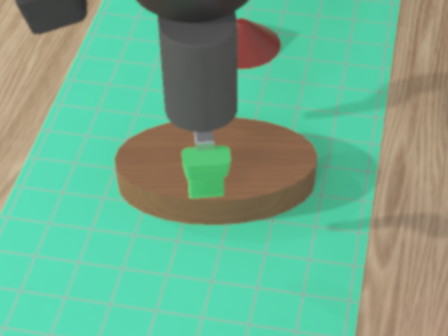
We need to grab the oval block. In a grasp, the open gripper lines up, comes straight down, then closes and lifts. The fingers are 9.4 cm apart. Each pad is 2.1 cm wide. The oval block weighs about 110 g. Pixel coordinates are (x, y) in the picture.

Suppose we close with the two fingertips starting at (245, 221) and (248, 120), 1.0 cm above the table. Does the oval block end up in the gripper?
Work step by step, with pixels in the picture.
Way in: clear.
The fingers overlap it by 1.3 cm from their tips.
Width at the pads: 7.6 cm
Once gripped, the pads press on it about 5° from head-on.
Weight: about 110 g
Center of mass: (216, 169), 2.0 cm horizontally from the middle of where it's gripped
The pads can hold that.
Answer: Yes
